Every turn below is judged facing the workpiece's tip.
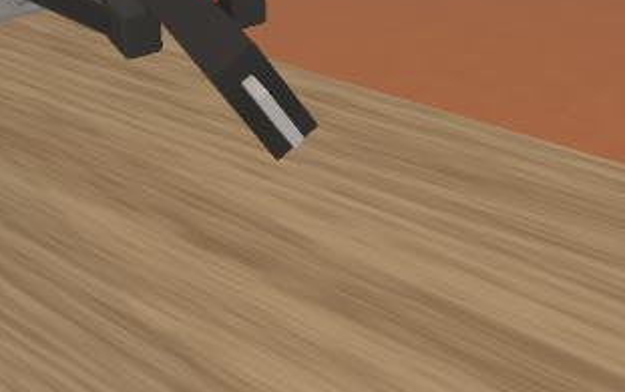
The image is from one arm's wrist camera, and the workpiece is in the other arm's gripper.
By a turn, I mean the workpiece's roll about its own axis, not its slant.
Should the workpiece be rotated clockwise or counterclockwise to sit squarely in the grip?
clockwise
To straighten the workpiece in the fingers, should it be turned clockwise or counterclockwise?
clockwise
